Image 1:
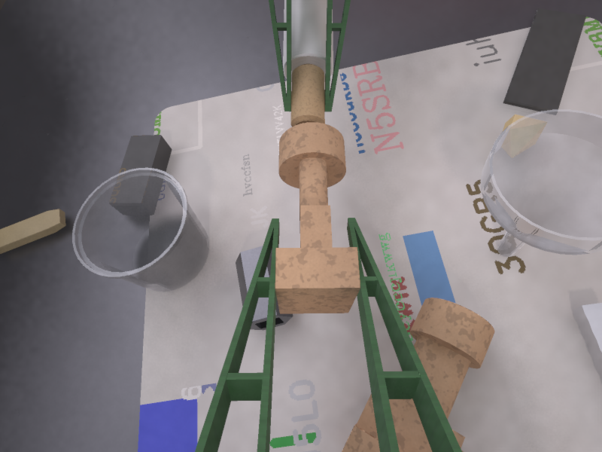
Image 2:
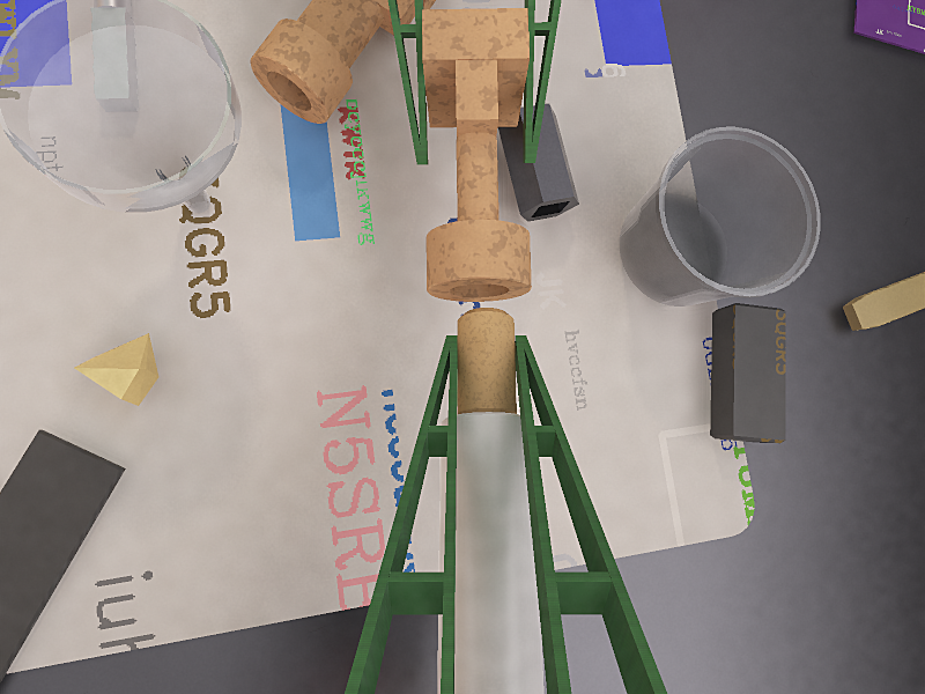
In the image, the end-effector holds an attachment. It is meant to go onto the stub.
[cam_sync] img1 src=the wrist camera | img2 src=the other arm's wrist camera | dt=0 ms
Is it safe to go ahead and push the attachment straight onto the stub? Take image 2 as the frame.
No. Tilt the attachment's back end 10° away from the camera, pivoting on its leading end. Shift the attachment 1.5 mm right. Then push it straight on.
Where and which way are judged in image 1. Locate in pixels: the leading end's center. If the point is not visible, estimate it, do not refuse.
(311, 143)
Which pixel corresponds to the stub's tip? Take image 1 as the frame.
(307, 127)
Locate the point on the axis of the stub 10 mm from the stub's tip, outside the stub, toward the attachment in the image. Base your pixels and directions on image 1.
(307, 151)
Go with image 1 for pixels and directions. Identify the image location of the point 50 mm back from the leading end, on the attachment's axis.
(314, 266)
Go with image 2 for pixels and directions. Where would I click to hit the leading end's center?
(479, 291)
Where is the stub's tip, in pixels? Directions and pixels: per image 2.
(485, 315)
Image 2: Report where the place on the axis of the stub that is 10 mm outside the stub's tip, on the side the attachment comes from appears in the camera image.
(485, 276)
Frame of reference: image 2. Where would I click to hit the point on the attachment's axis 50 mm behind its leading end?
(474, 95)
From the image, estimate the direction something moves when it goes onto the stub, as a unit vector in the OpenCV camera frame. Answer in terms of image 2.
[0.00, 0.95, -0.31]
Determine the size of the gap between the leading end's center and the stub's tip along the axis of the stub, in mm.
6.5 mm
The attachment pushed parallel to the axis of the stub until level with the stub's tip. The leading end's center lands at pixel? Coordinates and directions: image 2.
(479, 316)
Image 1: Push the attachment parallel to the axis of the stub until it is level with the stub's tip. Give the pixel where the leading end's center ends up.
(311, 128)
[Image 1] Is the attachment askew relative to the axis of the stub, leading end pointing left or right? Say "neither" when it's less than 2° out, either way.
neither
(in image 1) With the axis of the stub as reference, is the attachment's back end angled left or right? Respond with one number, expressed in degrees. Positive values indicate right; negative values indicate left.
+1
